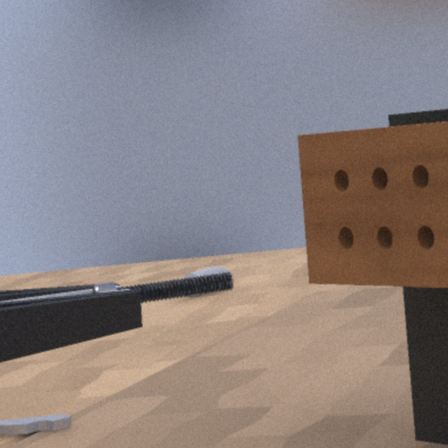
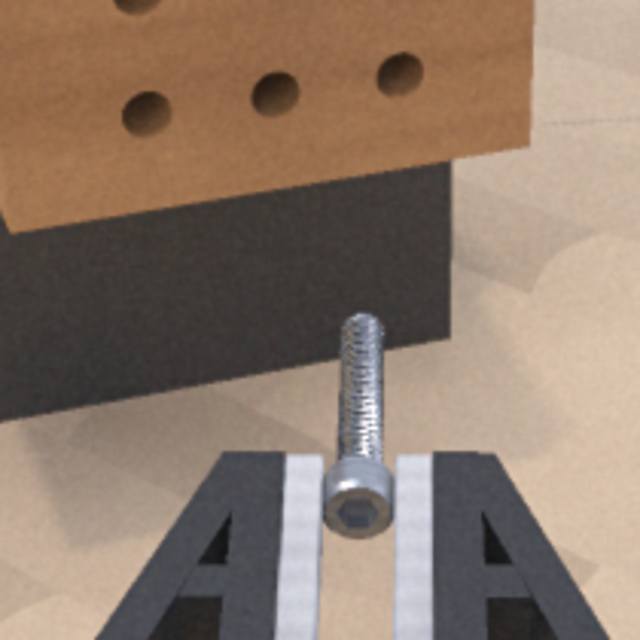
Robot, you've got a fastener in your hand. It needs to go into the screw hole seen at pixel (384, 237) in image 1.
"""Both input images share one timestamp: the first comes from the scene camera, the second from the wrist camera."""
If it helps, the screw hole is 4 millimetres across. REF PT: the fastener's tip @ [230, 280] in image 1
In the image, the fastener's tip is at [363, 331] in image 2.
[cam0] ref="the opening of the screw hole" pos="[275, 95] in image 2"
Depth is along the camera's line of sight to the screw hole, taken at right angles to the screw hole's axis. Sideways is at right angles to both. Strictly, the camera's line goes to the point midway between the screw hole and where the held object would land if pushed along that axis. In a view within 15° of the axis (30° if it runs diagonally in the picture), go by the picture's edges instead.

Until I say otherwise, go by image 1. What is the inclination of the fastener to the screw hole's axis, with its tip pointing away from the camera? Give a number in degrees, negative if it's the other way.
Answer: -19
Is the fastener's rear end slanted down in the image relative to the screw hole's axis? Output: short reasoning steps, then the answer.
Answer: Tip at [230, 280]
10 mm back along its center line: [167, 290]
If it were straight, that would be at [176, 291]
The difference has a component of 2.7 px up in the image
At about 6.7 px/mm, that's 2.7 / 6.7 = 0.4 mm
Its rear end leans asin(0.4 / 10) = 2° that way, so its tip points down in the image
Final answer: no
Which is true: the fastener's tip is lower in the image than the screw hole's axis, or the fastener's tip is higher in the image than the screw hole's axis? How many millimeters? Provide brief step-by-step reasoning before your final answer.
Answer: Tip at [230, 280], screw hole at [384, 237]
Gap along the axis ≈ 30.4 mm
Pushed straight in, it lands at [375, 253]
Its miss has a component of 13.8 px down in the image
Scale that way ≈ 5.87 px/mm
Offset = 13.8 / 5.87 = 2.4 mm
Final answer: lower, 2.4 mm
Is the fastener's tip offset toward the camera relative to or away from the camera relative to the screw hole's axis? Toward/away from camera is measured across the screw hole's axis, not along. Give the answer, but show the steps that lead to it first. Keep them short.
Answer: Image 1: tip at [230, 280], screw hole at [384, 237]
Image 2: tip at [363, 331], screw hole at [275, 95]
Let g be the gap along the axis, d the offset away from image 1's camera, and s the offset downward in image 1
s ≈ 2.4 mm
In image 1 it looks 24.7 mm out along the axis: 0.74 g + 0.67 d = 24.7
In image 2 it looks -3.7 mm across the axis (right is positive): -0.94 d - 0.35 s = -3.7
Solving: g = 30.6 mm, d = 3.0 mm
Final answer: away
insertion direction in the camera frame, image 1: [0.68, 0.00, 0.74]
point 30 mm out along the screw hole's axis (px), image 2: [399, 287]
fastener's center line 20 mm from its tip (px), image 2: [358, 505]
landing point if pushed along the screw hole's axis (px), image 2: [241, 132]
